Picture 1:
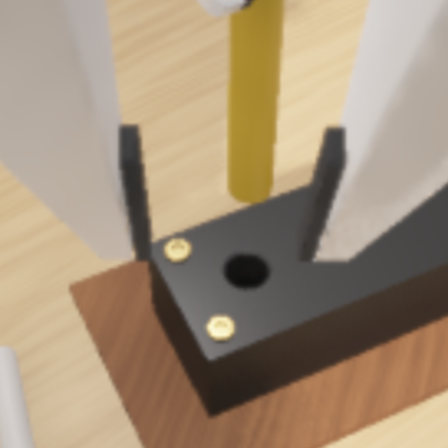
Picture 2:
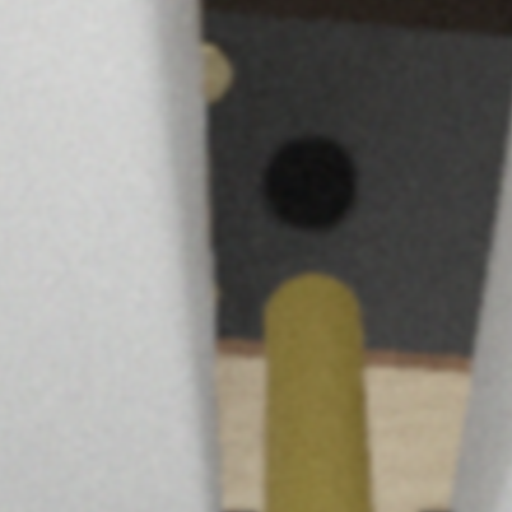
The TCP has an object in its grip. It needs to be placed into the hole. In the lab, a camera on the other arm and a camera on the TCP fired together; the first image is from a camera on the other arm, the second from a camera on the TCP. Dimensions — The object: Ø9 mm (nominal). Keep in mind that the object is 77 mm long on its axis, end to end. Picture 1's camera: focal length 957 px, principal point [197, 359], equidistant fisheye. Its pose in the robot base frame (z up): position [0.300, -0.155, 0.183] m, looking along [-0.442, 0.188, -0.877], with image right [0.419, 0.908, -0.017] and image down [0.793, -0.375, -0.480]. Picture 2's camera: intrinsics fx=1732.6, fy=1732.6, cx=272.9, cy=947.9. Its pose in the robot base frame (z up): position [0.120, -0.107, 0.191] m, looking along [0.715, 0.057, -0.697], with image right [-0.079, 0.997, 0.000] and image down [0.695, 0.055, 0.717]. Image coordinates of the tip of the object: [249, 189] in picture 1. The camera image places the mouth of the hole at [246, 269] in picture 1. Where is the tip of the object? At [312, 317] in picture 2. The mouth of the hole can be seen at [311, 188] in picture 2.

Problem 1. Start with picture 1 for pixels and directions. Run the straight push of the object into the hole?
Yes. It's lined up and straight, so push it straight in.
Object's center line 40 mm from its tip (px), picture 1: [255, 39]
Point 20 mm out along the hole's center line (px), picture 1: [249, 215]
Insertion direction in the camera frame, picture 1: [0.02, 0.48, 0.88]
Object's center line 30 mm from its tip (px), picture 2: [318, 487]
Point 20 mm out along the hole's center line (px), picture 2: [314, 272]
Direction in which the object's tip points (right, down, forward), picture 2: [0.00, -0.72, 0.70]
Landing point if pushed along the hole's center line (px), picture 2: [308, 189]
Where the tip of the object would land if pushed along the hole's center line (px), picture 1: [246, 270]
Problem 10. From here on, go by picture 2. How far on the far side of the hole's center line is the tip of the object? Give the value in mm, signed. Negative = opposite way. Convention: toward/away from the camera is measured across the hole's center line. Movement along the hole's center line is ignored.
0.1
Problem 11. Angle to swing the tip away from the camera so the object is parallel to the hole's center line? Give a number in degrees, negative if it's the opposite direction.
-0.1
